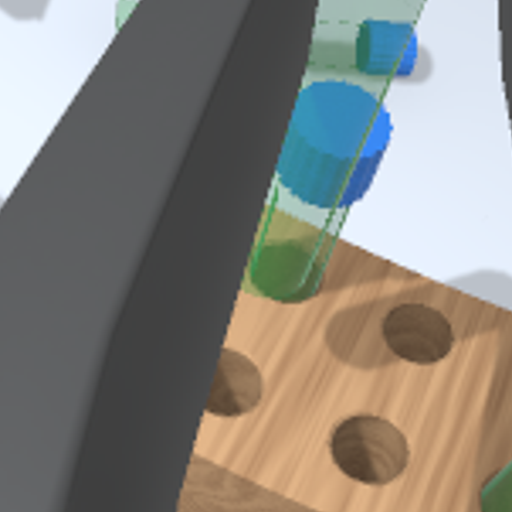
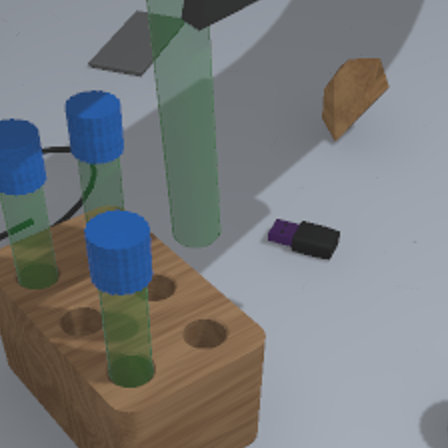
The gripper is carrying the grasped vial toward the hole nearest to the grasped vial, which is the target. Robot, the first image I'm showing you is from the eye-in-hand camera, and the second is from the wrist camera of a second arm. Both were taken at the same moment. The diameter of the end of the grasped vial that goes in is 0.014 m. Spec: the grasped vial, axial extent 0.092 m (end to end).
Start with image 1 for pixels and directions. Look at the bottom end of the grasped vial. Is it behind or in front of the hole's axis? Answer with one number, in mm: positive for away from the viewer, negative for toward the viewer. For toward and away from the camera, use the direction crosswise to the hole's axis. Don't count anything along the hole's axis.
3
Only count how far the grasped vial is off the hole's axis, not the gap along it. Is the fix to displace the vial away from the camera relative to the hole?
No
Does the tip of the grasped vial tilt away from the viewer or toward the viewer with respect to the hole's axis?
toward
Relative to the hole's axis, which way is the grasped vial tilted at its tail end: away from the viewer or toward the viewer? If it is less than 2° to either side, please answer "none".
away
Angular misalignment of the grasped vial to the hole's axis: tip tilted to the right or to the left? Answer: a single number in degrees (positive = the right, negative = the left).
-1
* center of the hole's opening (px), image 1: [224, 379]
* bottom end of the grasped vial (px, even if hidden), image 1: [262, 265]
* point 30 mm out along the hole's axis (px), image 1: [248, 307]
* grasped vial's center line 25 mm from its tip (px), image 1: [299, 169]
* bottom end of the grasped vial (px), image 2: [196, 234]
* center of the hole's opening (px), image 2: [204, 332]
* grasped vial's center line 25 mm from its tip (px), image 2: [190, 153]
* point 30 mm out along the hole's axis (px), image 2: [204, 255]
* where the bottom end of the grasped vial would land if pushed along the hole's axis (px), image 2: [197, 336]
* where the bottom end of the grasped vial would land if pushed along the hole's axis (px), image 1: [229, 365]
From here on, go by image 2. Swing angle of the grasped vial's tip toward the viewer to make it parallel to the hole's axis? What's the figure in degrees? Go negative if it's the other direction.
2
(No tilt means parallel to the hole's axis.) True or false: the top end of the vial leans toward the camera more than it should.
True
